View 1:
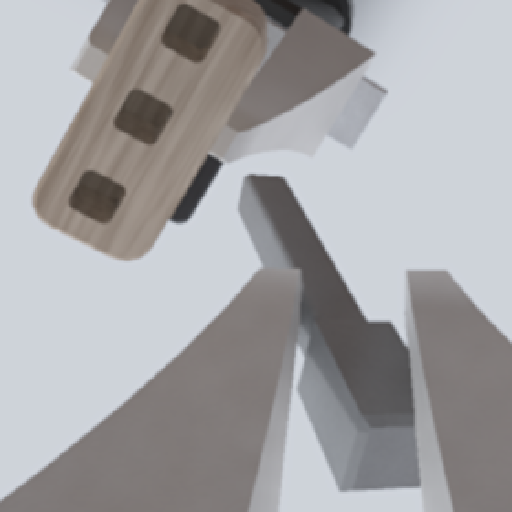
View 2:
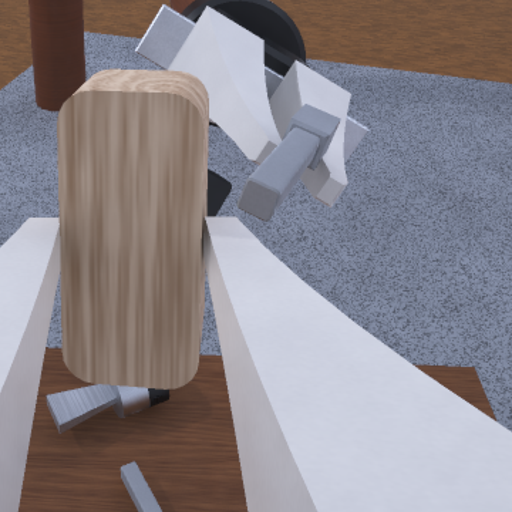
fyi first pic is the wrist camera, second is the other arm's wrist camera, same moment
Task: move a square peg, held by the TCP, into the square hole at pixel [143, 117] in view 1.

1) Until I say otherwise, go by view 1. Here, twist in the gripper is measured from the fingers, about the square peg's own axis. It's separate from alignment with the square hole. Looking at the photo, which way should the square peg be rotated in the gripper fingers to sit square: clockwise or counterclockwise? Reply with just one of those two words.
counterclockwise

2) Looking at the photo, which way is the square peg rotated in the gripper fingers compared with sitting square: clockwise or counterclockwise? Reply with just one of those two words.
clockwise

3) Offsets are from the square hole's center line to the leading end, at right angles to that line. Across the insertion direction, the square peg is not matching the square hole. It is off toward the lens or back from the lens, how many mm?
Back from the lens, 6 mm.

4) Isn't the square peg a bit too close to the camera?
No

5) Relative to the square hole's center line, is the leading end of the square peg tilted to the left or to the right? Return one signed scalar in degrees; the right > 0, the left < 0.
-15

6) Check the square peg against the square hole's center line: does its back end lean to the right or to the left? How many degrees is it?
15 degrees right

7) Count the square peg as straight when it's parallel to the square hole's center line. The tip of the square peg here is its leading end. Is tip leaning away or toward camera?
toward

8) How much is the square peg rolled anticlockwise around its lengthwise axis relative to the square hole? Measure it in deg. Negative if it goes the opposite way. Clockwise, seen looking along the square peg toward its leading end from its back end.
19

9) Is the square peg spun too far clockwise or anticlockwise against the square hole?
anticlockwise

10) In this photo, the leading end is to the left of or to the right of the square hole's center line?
Right

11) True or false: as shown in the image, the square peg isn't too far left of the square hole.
True
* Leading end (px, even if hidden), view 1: [261, 193]
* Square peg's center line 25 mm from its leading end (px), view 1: [298, 266]
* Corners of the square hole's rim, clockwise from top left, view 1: [132, 85], [176, 108], [153, 148], [110, 125]
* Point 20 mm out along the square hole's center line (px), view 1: [128, 149]
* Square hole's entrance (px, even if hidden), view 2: [137, 208]
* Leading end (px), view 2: [257, 200]
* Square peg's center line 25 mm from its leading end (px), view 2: [283, 167]
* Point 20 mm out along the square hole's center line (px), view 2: [149, 176]
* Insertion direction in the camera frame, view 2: [-0.13, 0.22, -0.97]
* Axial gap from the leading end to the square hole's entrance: 1.2 cm
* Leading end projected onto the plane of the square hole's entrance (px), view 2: [259, 222]
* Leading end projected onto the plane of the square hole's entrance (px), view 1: [261, 171]

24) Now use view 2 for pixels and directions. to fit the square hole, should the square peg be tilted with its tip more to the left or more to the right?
right

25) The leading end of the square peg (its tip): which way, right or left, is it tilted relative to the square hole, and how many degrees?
Left, 16°

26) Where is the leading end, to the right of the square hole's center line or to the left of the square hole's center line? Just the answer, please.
Right

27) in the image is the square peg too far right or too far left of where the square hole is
too far right
